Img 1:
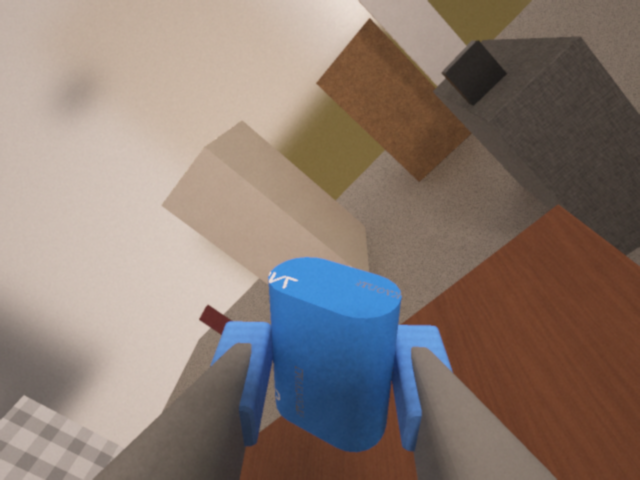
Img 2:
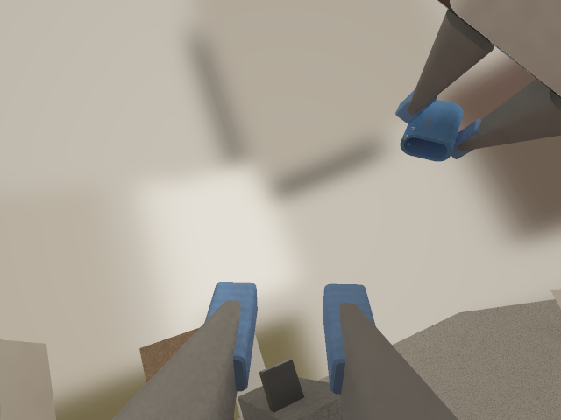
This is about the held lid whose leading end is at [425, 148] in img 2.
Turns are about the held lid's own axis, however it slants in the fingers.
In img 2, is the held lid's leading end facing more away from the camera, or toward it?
Toward
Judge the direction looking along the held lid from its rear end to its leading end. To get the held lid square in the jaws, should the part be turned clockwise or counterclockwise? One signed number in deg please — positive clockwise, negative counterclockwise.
-30
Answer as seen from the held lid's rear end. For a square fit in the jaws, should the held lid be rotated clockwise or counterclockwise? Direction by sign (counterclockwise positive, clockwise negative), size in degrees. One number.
30
